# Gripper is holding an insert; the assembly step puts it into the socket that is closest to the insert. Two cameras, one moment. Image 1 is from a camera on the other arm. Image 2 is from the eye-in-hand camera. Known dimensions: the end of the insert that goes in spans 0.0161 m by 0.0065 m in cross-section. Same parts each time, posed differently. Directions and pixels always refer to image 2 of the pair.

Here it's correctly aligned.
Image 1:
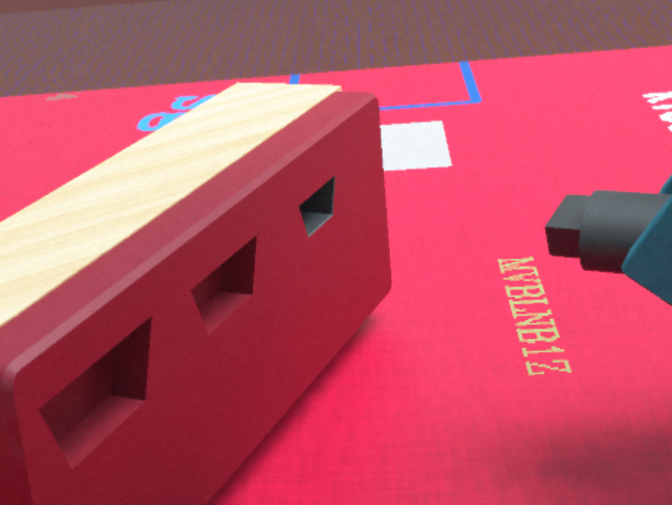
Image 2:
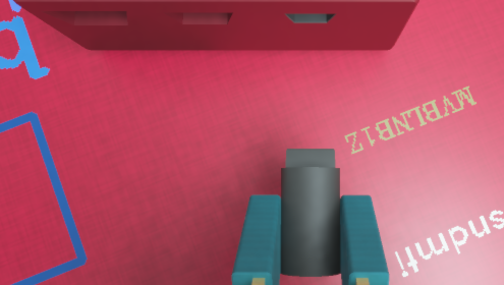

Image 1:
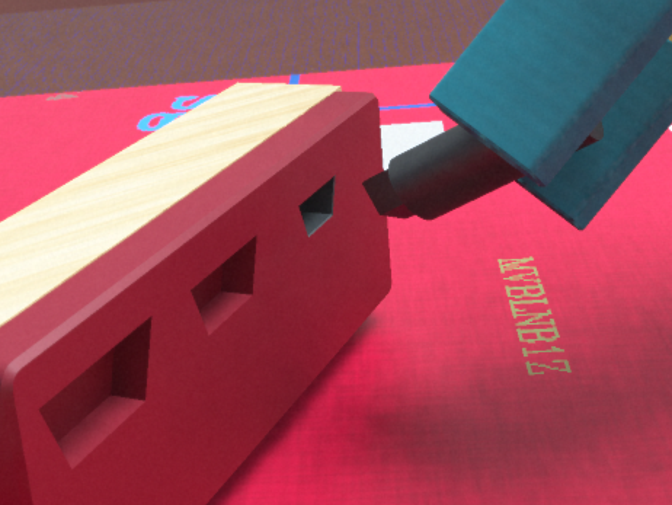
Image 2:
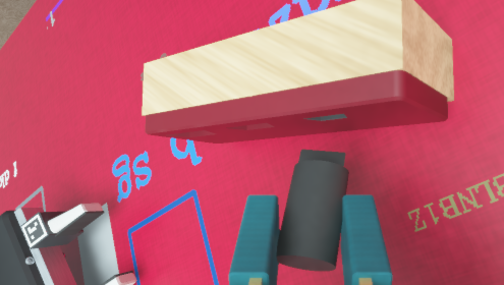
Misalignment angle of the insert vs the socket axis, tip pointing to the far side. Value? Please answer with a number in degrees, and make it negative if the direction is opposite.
27
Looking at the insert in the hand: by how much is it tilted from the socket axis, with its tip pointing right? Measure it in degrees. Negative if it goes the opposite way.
9
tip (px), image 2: (324, 155)
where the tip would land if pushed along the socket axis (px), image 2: (324, 117)
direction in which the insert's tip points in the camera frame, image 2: [0.17, -0.83, 0.53]
